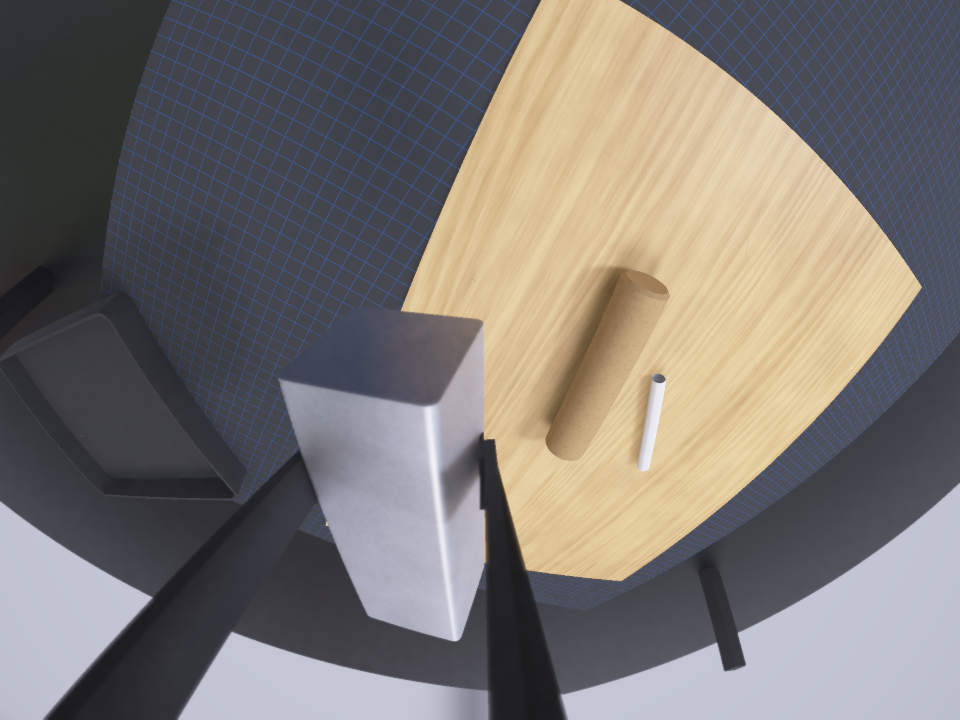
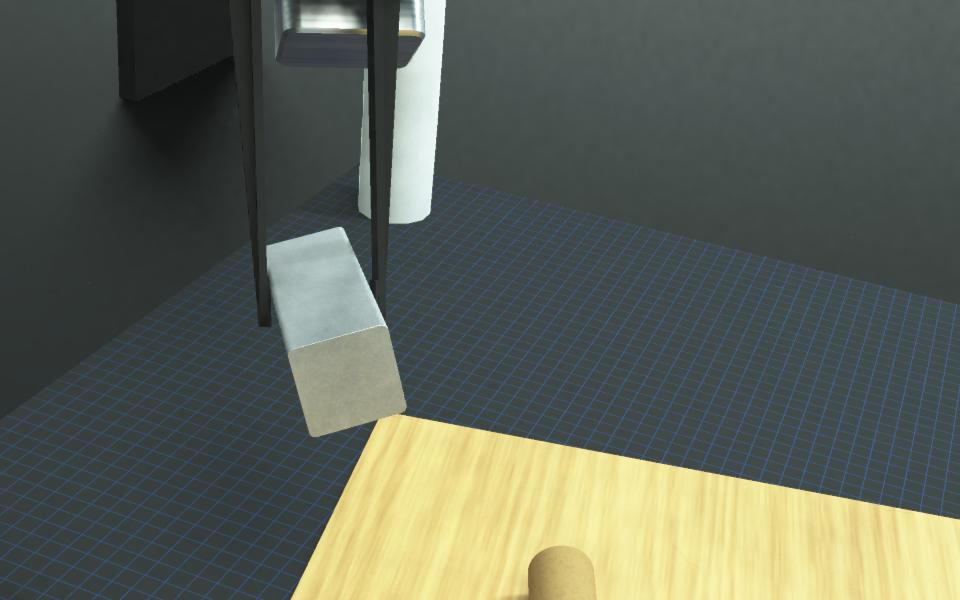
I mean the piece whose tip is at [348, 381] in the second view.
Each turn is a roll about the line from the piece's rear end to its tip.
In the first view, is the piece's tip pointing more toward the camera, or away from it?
away
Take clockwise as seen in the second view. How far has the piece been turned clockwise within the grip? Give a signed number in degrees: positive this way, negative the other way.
-15
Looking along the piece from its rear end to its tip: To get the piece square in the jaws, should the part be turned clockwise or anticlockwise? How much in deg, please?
15° anticlockwise
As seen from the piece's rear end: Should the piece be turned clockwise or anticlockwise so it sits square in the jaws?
anticlockwise
